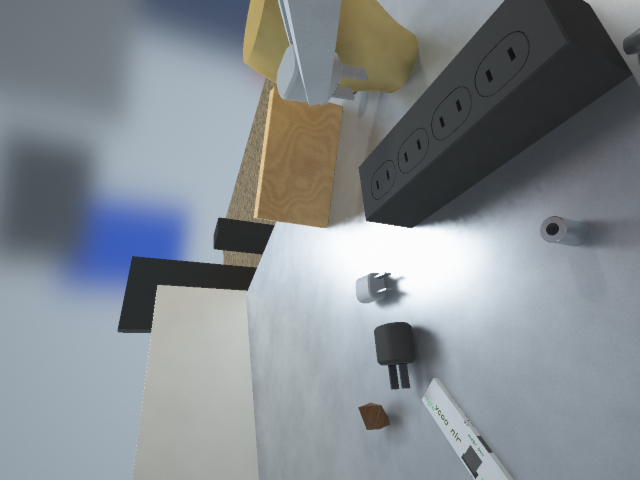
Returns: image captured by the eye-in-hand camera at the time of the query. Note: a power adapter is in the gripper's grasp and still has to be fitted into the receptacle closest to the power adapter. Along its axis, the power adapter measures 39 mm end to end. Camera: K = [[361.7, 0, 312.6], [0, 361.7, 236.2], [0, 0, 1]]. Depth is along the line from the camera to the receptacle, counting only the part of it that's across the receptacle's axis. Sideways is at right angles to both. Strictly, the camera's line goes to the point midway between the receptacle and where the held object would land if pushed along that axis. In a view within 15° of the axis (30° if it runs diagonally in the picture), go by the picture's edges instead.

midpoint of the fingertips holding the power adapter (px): (310, 84)
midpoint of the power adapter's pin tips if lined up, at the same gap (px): (359, 84)
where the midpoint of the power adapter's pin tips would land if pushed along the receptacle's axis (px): (450, 114)
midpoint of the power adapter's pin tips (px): (359, 84)
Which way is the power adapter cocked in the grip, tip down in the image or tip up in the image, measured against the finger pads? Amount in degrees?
2.3° down
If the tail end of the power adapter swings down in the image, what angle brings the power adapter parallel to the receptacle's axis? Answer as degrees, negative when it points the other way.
-6.4
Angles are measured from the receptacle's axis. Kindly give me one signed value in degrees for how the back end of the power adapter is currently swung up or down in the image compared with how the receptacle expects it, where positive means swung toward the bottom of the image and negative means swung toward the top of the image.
+6.4°
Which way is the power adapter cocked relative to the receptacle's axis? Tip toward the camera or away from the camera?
away
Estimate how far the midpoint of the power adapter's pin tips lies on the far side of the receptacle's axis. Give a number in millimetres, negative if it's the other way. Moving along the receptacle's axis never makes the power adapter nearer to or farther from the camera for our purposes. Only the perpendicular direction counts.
0
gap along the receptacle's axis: 57 mm
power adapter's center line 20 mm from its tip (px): (323, 78)
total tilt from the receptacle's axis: 10.6°
